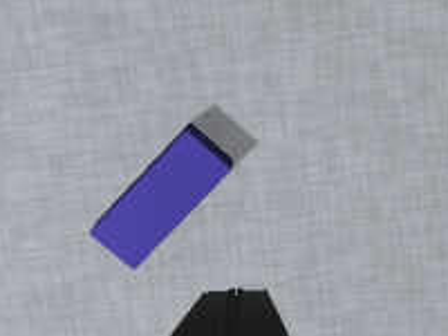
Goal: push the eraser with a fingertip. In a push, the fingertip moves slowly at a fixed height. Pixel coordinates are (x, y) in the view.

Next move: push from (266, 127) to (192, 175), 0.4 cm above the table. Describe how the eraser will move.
It slides along with almost no turn.
